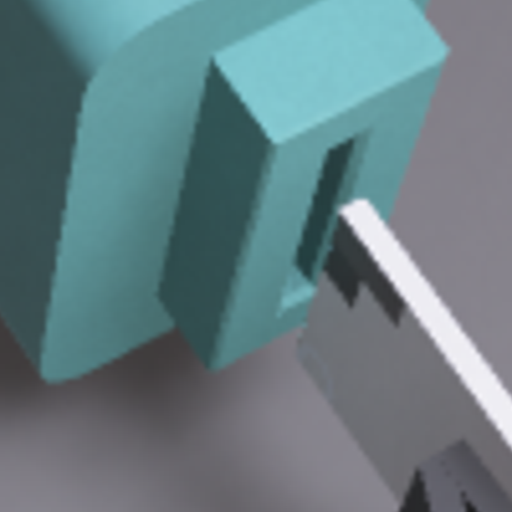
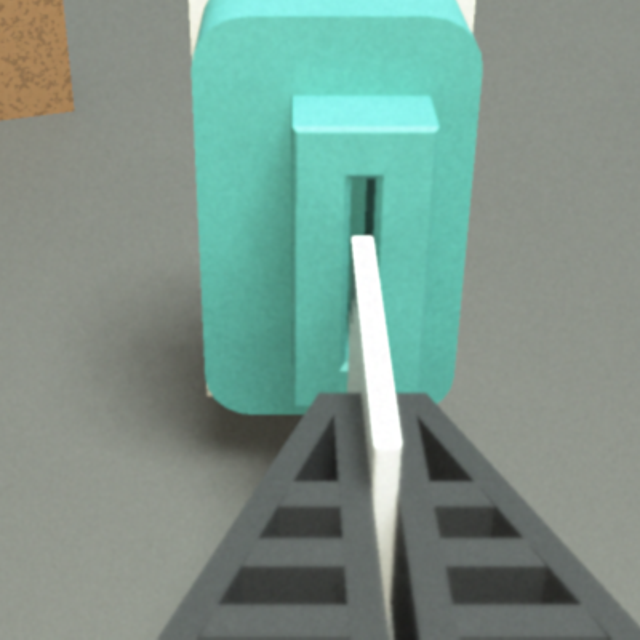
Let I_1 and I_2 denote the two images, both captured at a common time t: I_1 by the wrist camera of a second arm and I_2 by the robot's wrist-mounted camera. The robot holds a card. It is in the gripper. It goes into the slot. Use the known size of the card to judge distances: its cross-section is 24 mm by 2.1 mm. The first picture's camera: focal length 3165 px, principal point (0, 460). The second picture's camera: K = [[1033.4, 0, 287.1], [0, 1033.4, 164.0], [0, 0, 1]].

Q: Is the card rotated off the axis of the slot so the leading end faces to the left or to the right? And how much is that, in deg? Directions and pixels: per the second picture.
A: 0°

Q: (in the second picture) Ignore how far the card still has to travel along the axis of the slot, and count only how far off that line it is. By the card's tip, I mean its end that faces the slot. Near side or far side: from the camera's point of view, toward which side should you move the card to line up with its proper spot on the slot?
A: Near side

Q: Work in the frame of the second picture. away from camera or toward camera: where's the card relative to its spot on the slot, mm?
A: away from camera, 5.2 mm
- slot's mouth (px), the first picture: (323, 224)
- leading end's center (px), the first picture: (326, 277)
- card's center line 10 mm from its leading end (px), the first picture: (399, 379)
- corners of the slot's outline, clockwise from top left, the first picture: (334, 150), (364, 134), (314, 290), (286, 305)
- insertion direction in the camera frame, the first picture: [-0.52, -0.79, 0.32]
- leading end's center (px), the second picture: (358, 327)
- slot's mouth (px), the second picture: (360, 278)
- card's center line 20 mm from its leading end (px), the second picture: (371, 453)
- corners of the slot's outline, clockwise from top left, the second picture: (351, 181), (376, 181), (368, 366), (345, 366)
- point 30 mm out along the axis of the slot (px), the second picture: (382, 472)
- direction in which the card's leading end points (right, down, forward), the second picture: [0.00, -0.46, 0.89]
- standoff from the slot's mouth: 2.1 mm
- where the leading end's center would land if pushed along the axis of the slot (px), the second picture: (357, 316)
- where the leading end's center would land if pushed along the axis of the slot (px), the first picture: (311, 257)

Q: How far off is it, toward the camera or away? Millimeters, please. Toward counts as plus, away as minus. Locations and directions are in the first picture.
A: -4.7 mm
